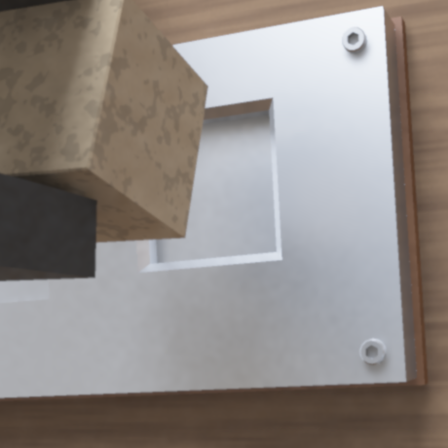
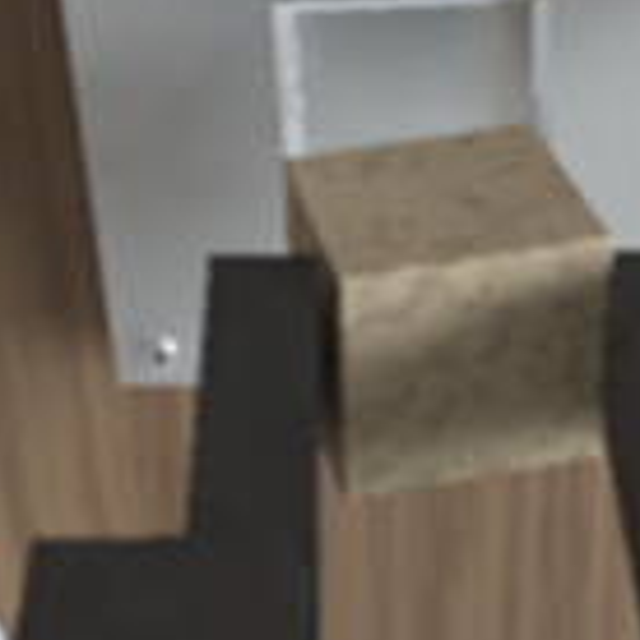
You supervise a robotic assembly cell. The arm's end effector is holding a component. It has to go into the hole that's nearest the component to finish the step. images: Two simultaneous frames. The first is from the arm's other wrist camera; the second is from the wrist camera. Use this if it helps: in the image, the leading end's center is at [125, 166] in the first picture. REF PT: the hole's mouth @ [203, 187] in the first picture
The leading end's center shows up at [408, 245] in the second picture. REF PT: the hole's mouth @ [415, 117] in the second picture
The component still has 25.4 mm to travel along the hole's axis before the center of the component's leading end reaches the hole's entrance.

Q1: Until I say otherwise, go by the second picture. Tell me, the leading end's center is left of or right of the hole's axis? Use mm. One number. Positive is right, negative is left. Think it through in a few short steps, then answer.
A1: Leading end at [408, 245], hole at [415, 117]
Gap along the axis ≈ 25.4 mm
Pushed straight in, it lands at [406, 121]
Its miss has a component of 9.7 px left
Scale that way ≈ 8.78 px/mm
Offset = 9.7 / 8.78 = 1.1 mm
Answer: -1.1
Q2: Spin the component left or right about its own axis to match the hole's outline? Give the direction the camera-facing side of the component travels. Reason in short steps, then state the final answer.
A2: Across its leading end, its midline runs from [286, 263] to [526, 226]
Matched to the hole, that would run from [286, 268] to [526, 222]
So it's rolled about 3° right
Answer: Left
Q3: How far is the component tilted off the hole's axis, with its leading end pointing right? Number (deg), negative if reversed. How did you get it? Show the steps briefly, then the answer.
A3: Leading end at [408, 245]
20 mm back along its center line: [467, 357]
If it were straight, that would be at [409, 363]
The difference has a component of 57.9 px right
At about 10.62 px/mm, that's 57.9 / 10.62 = 5.5 mm
Its tail end leans asin(5.5 / 20) = 16° that way, so its leading end points left
Answer: -16
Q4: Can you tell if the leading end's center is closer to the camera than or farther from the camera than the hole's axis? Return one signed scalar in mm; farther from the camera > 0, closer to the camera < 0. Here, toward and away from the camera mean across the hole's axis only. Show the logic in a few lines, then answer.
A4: The second picture: leading end at [408, 245], hole at [415, 117]
The first picture: leading end at [125, 166], hole at [203, 187]
Let g be the gap along the axis, d the offset away from the second picture's camera, and s the offset to the right in the second picture
s ≈ -1.1 mm
In the second picture it looks 13.3 mm out along the axis: 0.5 g + 0.86 d = 13.3
In the first picture it looks 12.3 mm out along the axis: 0.51 g - 0.8 d + 0.31 s = 12.3
Solving: g = 25.7 mm, d = 0.6 mm
Answer: 0.6
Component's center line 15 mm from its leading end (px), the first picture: [61, 117]
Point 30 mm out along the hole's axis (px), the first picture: [103, 153]
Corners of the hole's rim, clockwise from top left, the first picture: [139, 126], [265, 107], [272, 251], [145, 263]
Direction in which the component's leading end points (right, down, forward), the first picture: [0.27, 0.31, 0.91]
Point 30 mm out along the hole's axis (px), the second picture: [419, 265]
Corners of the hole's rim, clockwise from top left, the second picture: [288, 17], [534, 6], [536, 211], [305, 220]
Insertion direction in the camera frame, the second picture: [0.04, -0.51, 0.86]
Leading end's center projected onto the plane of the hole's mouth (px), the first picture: [206, 192]
